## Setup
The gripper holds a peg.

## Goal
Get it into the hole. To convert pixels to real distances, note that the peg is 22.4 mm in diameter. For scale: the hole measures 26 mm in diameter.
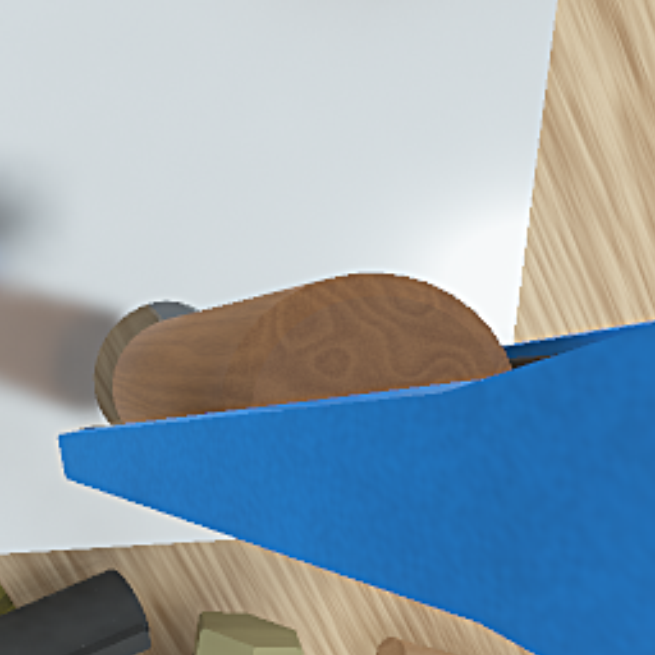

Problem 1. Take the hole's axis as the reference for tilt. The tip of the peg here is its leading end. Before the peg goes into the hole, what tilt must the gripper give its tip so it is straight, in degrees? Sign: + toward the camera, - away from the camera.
+21°
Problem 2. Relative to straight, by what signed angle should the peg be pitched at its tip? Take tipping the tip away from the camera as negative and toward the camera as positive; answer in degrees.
+21°
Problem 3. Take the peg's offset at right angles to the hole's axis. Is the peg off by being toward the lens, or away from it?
Toward the lens, 4.2 mm.
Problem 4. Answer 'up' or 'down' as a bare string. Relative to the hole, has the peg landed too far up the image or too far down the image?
down
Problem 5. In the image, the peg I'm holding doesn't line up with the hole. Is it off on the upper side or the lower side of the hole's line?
lower
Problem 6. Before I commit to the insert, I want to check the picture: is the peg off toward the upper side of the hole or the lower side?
It's off toward the lower side in the picture.
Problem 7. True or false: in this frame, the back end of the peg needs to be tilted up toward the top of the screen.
False
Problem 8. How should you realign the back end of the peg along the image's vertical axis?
Tilt it down
